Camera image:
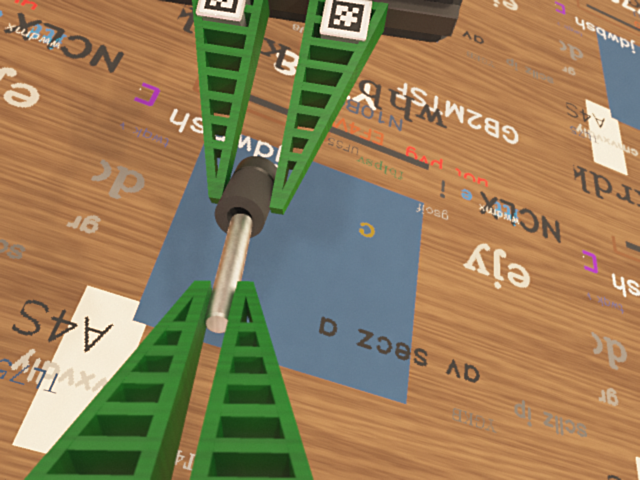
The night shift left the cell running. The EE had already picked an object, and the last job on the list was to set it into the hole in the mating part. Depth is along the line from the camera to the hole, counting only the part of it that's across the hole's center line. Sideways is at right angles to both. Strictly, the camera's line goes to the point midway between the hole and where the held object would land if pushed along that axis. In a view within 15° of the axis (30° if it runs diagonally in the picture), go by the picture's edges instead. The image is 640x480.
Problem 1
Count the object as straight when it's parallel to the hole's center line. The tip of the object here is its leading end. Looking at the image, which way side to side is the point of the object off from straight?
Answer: Left
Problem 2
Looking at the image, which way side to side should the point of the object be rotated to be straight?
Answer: Right
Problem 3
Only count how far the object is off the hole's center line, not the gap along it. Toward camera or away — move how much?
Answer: 2 mm away from the camera.
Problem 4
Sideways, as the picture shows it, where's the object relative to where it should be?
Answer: Too far right
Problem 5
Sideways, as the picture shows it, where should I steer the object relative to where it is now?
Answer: Further left
